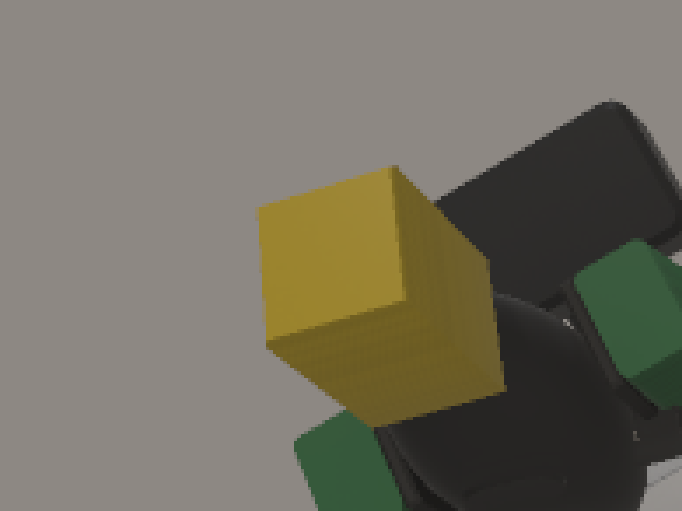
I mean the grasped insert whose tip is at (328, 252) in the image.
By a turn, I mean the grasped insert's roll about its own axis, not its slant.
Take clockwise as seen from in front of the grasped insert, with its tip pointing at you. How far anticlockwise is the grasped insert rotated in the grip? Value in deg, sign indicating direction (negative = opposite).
-16
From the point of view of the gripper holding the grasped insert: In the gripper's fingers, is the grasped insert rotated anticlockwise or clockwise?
Anticlockwise
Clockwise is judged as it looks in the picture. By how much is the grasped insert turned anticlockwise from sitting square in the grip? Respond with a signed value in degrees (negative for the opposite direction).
-16
